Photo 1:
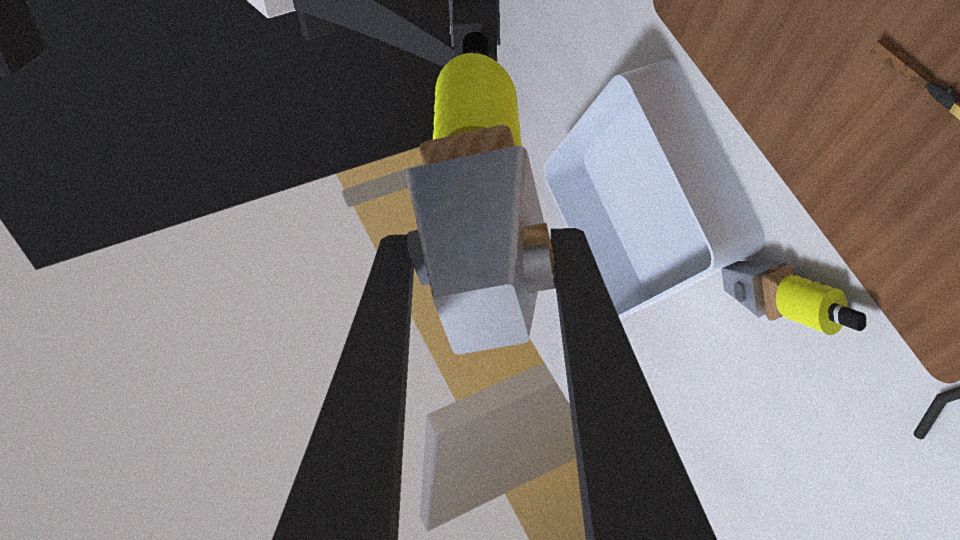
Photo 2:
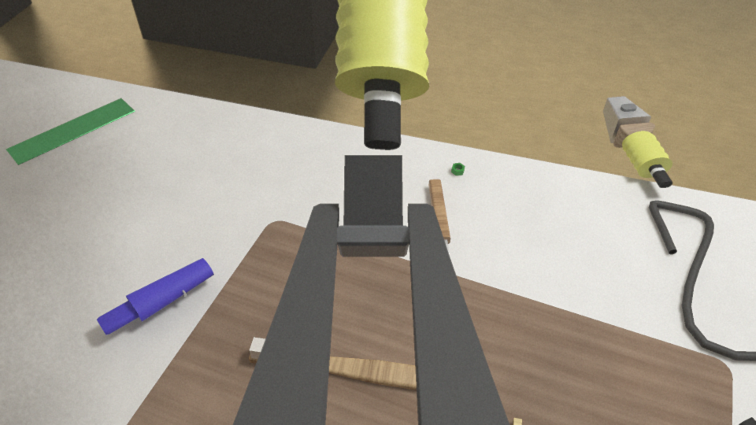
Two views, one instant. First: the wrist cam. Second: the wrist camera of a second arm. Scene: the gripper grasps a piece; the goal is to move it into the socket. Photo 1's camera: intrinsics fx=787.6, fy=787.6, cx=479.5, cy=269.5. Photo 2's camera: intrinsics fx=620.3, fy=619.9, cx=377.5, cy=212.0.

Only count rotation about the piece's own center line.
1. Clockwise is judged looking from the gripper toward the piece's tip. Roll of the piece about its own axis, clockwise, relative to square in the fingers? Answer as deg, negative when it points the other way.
-11

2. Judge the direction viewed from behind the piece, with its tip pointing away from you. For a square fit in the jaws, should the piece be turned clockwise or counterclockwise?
Clockwise
